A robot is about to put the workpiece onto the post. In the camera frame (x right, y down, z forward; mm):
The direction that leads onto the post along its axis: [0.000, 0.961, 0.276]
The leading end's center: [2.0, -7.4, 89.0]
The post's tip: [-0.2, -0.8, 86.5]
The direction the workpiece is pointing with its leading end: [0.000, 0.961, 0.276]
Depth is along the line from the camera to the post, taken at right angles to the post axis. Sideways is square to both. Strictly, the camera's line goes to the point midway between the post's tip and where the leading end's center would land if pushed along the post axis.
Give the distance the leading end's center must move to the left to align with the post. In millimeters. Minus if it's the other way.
2
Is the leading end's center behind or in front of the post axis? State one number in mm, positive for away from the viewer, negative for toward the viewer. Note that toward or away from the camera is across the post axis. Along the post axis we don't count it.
4
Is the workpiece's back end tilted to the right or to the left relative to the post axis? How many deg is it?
0°
